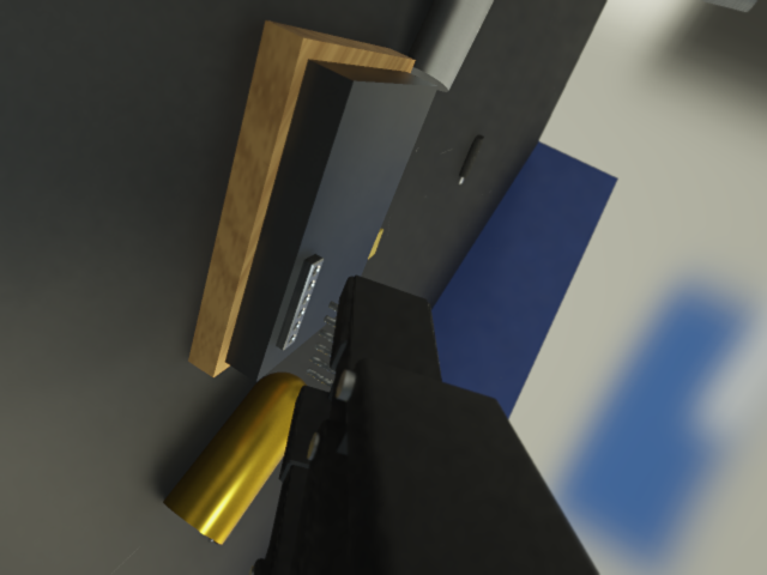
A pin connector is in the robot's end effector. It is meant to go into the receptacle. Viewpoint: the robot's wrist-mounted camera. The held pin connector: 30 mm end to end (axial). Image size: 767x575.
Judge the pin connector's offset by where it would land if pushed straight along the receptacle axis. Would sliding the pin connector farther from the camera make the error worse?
Yes
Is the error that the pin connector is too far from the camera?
Yes
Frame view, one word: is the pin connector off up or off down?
down
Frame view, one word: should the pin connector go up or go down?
up
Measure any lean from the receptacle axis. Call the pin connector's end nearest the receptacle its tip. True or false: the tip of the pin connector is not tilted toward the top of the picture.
True
